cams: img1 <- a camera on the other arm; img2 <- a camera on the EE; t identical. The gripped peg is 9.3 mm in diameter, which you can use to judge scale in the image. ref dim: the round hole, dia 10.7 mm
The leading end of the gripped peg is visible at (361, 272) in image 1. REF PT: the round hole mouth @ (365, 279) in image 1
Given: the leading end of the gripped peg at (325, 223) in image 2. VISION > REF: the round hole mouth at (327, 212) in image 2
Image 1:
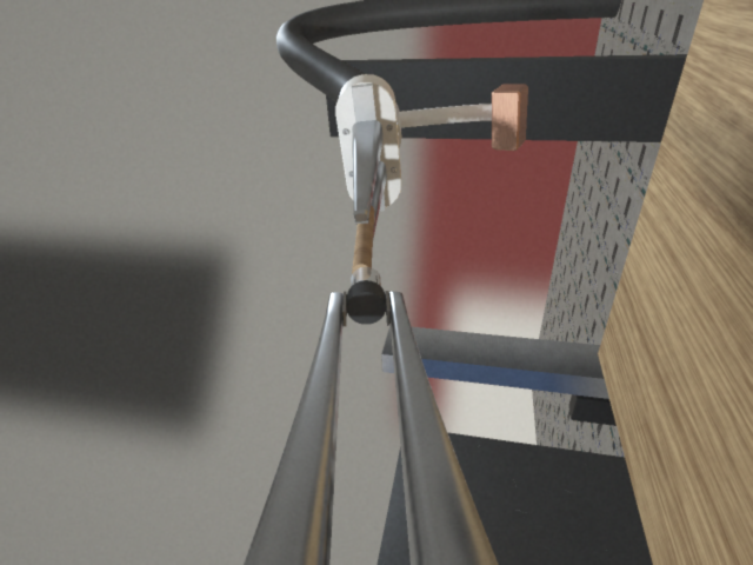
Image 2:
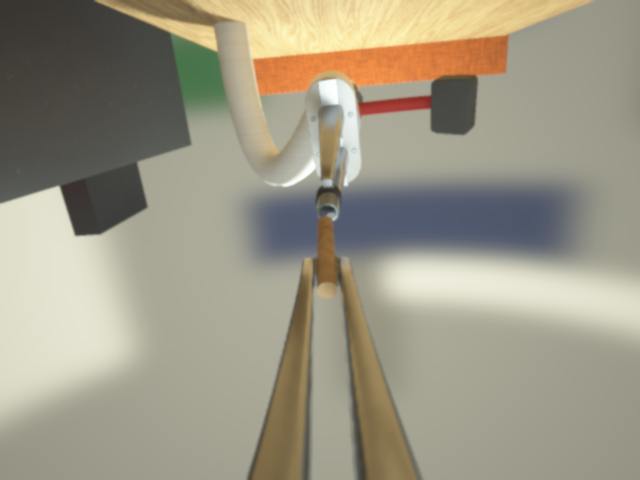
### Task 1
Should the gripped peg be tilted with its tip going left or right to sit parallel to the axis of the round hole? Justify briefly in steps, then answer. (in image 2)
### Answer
Tip at (325, 223)
50 mm back along its center line: (326, 270)
If it were straight, that would be at (321, 275)
The difference has a component of 5.3 px right
At about 2.03 px/mm, that's 5.3 / 2.03 = 2.6 mm
Its rear end leans asin(2.6 / 50) = 3° that way, so its tip points left
Final answer: right

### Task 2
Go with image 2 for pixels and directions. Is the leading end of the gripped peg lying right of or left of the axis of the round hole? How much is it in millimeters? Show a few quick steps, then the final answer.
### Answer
Tip at (325, 223), round hole at (327, 212)
Gap along the axis ≈ 8.4 mm
Pushed straight in, it lands at (325, 215)
Its miss has a component of 1.4 px left
Scale that way ≈ 1.62 px/mm
Offset = 1.4 / 1.62 = 0.9 mm
Final answer: left, 0.9 mm

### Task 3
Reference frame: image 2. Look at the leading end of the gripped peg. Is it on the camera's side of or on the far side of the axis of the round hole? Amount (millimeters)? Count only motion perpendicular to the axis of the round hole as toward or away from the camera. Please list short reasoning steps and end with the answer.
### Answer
Image 2: tip at (325, 223), round hole at (327, 212)
Image 1: tip at (361, 272), round hole at (365, 279)
Let g be the gap along the axis, d the offset away from image 2's camera, and s the offset to the right in image 2
s ≈ -0.9 mm
In image 2 it looks 6.1 mm out along the axis: 0.5 g + 0.87 d = 6.1
In image 1 it looks 3.3 mm out along the axis: 0.52 g - 0.17 d + 0.84 s = 3.3
Solving: g = 8.5 mm, d = 2.1 mm
Final answer: far side, 2.1 mm

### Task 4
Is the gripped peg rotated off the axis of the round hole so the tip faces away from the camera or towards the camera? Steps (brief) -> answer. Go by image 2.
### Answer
Tip at (325, 223)
50 mm back along its center line: (326, 270)
If it were straight, that would be at (321, 275)
The difference has a component of 4.7 px towards the camera
At about 1.59 px/mm, that's 4.7 / 1.59 = 3.0 mm
Its rear end leans asin(3.0 / 50) = 3° that way, so its tip points away from the camera
Final answer: away
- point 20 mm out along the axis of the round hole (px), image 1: (365, 258)
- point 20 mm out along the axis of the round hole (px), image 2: (326, 230)
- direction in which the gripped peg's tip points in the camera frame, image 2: [-0.01, -0.51, 0.86]
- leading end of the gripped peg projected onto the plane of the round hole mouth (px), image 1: (361, 281)

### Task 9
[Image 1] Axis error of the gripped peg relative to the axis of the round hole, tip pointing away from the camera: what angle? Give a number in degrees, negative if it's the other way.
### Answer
4

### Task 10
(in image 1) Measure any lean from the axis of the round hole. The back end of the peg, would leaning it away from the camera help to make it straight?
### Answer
Yes
